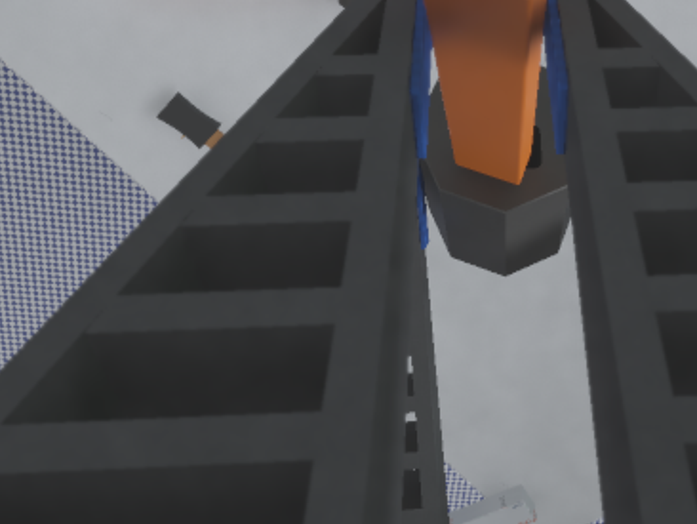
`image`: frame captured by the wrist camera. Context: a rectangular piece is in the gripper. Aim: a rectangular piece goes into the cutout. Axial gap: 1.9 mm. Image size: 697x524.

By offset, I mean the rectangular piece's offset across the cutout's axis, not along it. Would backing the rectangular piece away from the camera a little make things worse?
No
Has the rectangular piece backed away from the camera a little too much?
No
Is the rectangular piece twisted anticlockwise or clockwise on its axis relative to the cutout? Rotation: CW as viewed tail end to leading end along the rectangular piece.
Clockwise
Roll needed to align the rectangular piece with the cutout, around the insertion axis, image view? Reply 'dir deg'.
ccw 21
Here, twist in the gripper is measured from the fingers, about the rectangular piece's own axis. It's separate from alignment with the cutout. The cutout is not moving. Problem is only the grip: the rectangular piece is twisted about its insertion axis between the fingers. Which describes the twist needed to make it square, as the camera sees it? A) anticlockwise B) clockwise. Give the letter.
A
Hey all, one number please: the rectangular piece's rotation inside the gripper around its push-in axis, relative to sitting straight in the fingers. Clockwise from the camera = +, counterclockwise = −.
21°
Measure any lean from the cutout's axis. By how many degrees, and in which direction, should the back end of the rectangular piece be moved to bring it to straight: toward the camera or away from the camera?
9°, away from the camera
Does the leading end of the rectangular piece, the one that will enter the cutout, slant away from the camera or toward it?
away
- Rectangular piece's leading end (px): [493, 156]
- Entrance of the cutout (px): [502, 147]
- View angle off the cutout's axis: 25°
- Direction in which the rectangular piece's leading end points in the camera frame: [-0.03, 0.29, 0.96]
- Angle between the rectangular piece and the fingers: 58°
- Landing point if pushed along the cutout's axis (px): [493, 160]
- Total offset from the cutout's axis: 3.4 mm
